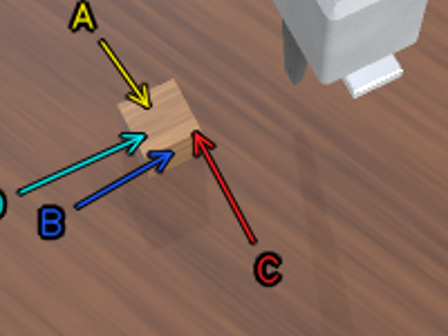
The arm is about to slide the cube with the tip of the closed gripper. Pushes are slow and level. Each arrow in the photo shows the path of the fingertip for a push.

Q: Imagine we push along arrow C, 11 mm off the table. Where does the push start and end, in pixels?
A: From (253, 241) to (196, 134)

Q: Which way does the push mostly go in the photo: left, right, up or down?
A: up

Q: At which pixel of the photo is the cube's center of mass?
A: (160, 129)

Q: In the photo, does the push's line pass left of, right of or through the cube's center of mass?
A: Right of it

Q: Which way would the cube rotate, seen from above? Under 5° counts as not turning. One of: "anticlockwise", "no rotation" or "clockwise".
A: anticlockwise
